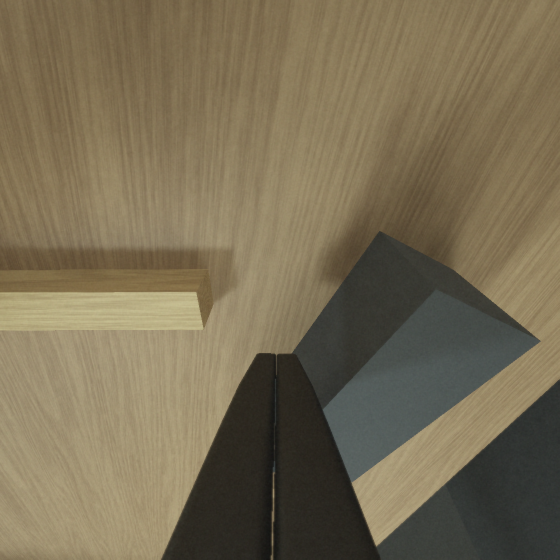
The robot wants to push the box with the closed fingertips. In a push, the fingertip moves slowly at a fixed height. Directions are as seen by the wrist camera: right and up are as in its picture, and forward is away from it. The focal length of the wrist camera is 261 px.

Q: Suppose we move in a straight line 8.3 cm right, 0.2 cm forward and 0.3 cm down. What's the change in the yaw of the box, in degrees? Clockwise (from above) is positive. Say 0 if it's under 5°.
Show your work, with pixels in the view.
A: The push goes from (276, 364) to (469, 371).
In the view, it goes mostly right.
The center of mass is at (359, 369). Projected to the push's height, it's at (368, 398).
The push's line passes above the center of mass.
Pushing right, above the center of mass, turns it clockwise.
Answer: 44

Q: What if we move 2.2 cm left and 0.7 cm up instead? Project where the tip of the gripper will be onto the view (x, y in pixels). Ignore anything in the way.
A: (225, 347)

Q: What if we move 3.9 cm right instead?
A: (368, 364)
